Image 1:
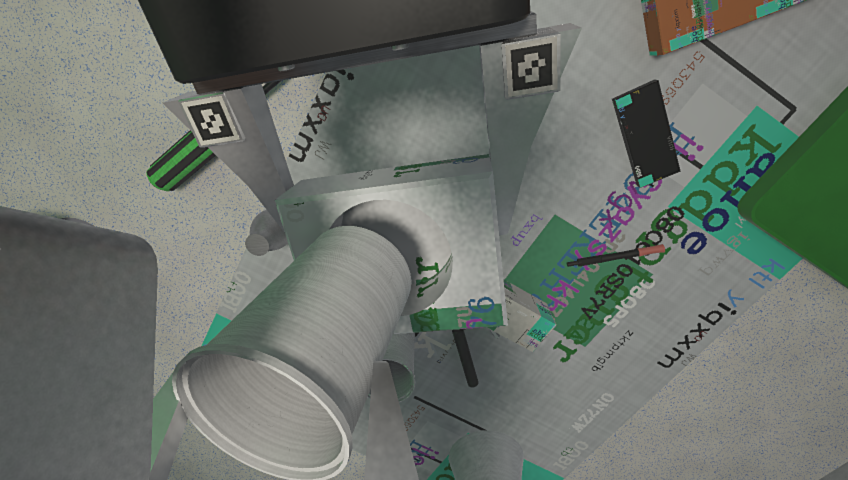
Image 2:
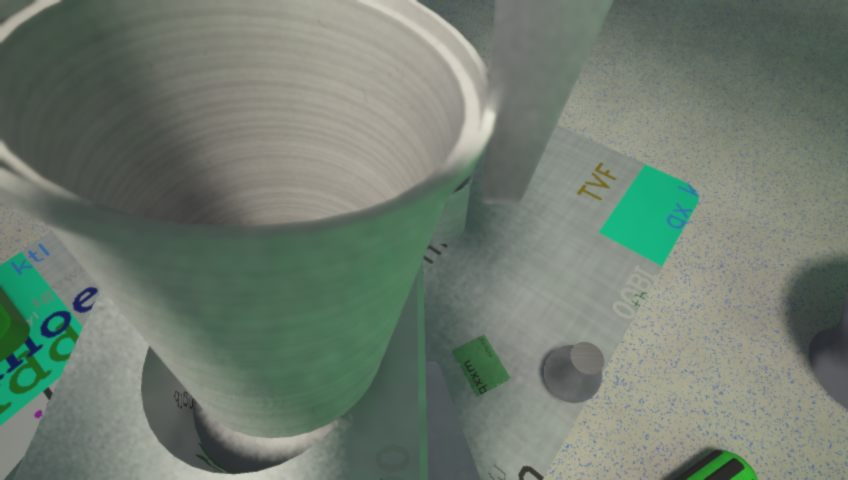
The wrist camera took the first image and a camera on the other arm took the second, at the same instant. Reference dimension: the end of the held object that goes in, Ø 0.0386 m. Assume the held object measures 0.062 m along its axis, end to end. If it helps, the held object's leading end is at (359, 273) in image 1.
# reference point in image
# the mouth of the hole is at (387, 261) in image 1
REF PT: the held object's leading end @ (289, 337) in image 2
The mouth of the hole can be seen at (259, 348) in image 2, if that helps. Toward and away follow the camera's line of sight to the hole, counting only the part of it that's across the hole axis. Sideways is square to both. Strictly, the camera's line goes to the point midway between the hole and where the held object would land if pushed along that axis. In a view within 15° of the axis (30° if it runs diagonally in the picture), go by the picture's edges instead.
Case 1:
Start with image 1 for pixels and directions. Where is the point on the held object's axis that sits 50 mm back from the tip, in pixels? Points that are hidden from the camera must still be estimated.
(285, 383)
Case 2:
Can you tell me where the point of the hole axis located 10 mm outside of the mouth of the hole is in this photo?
(382, 274)
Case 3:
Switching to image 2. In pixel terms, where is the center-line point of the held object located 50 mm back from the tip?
(270, 145)
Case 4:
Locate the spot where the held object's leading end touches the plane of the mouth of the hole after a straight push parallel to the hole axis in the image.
(298, 349)
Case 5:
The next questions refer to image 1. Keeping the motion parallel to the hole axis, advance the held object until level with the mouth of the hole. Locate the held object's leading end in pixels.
(364, 263)
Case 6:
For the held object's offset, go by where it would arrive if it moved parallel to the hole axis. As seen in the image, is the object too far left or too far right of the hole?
Too far left
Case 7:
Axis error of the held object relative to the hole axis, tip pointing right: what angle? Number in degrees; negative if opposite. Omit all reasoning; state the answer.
6
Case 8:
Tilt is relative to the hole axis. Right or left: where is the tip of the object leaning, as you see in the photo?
right
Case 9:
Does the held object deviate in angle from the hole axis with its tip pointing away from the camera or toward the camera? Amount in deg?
Toward, 10°
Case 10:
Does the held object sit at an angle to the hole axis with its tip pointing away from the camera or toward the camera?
Toward
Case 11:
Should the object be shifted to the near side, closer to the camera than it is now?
Yes
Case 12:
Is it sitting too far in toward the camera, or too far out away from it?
Too far out away from it
